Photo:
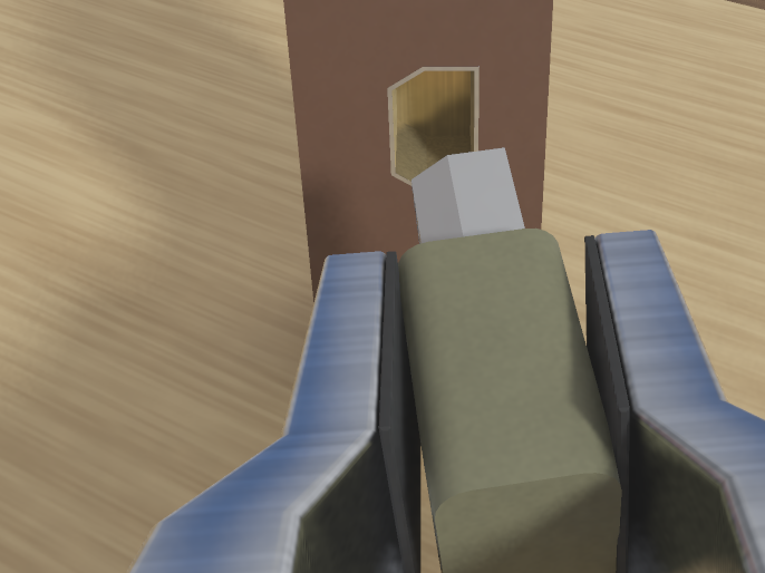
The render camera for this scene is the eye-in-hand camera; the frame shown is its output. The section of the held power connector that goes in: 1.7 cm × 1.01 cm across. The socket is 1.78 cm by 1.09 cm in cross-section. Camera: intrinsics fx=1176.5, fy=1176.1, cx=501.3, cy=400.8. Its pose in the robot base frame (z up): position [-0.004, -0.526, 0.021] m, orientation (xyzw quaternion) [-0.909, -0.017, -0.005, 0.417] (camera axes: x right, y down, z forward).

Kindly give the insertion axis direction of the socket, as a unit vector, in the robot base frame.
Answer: [-0.08, 1.00, 0.00]

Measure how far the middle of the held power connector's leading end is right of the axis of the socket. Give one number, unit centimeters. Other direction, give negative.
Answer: 0.3

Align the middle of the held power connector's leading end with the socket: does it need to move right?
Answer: no

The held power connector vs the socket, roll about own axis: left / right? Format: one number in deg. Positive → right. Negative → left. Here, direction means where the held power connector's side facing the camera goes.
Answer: -4.8

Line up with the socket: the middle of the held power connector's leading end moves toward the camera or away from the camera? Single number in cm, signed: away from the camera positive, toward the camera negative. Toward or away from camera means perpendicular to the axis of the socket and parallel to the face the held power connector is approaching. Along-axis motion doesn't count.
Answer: 0.8

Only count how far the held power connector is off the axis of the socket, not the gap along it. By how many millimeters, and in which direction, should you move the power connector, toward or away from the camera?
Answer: 8 mm away from the camera

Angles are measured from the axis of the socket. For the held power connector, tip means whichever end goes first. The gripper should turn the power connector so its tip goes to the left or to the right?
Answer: So the tip goes to the right.

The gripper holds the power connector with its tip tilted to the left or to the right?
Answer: The tip is tilted to the left.

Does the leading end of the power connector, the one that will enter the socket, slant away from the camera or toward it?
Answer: toward

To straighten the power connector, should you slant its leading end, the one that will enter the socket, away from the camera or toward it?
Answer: away

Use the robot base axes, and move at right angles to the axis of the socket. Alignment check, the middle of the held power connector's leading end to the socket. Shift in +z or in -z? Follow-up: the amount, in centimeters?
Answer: -z, 0.8 cm

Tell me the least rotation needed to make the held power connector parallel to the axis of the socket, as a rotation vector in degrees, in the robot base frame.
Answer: [-8, -1, -6]

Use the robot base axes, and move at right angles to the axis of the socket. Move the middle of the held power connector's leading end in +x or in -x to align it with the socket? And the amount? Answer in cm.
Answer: -x, 0.3 cm
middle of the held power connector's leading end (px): (462, 214)
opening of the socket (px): (434, 132)
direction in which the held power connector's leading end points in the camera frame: [-0.15, -0.75, 0.64]
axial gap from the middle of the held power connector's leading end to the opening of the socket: 3.4 cm
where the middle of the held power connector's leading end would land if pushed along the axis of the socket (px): (455, 78)
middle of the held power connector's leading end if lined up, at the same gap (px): (436, 274)
